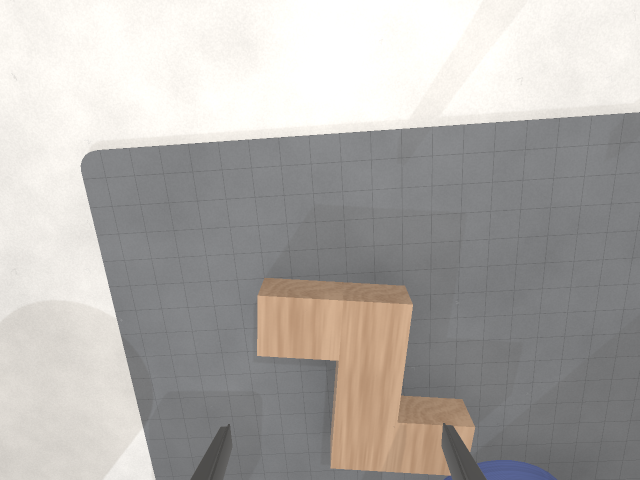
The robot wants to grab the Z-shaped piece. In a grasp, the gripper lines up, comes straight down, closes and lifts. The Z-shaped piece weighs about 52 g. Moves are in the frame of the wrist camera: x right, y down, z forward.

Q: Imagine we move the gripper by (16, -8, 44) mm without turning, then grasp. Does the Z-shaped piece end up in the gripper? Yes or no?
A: Yes

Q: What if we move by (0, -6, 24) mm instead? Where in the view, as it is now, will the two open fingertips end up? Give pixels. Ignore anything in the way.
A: (243, 395) and (425, 394)

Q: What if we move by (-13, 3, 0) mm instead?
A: (195, 443) and (405, 442)
